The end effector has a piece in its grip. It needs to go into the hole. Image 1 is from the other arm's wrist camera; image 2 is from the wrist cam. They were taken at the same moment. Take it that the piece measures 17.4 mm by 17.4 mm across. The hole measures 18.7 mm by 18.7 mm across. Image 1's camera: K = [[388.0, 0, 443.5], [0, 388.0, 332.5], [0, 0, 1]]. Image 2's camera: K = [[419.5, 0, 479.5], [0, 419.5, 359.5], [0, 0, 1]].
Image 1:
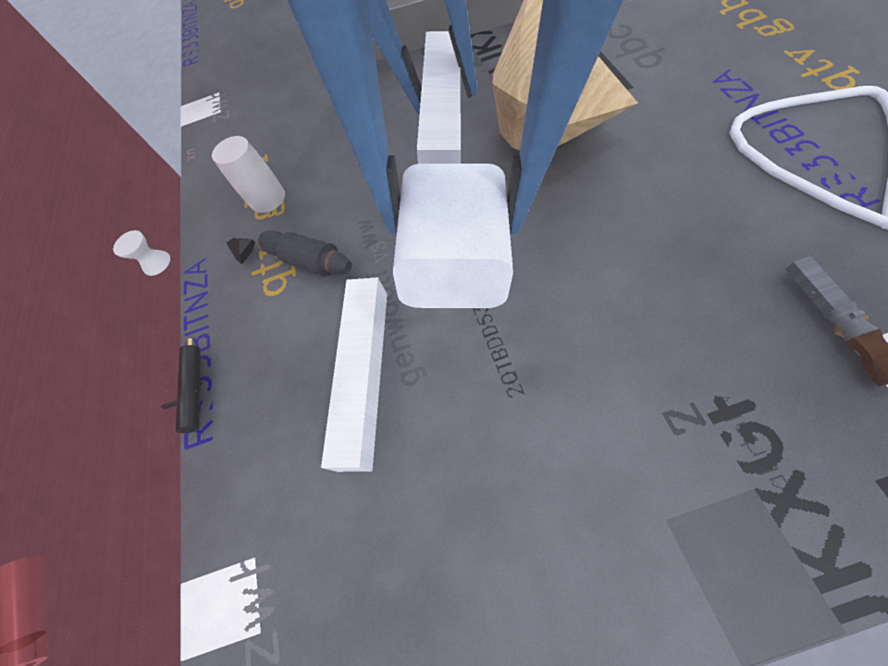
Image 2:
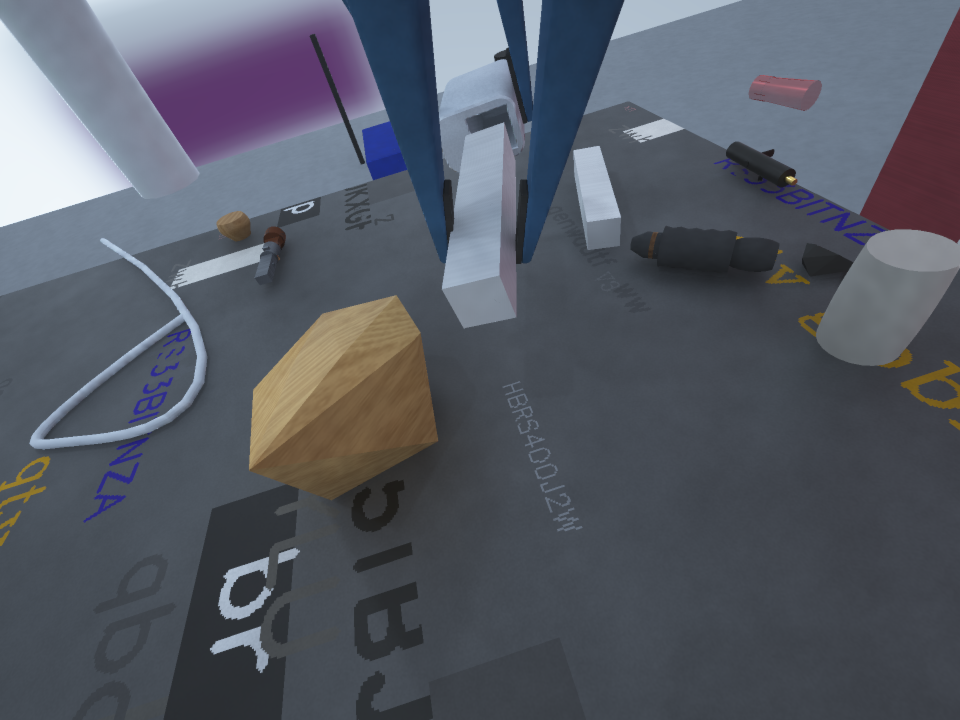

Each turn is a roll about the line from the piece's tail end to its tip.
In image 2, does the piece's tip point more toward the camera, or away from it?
away

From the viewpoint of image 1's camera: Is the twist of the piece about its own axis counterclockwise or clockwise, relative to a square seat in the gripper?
clockwise

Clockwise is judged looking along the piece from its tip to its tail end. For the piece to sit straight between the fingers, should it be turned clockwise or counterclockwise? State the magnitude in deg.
19° counterclockwise

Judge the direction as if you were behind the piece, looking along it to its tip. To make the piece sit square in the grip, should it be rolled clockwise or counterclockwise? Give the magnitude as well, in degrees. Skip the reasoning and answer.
19° clockwise
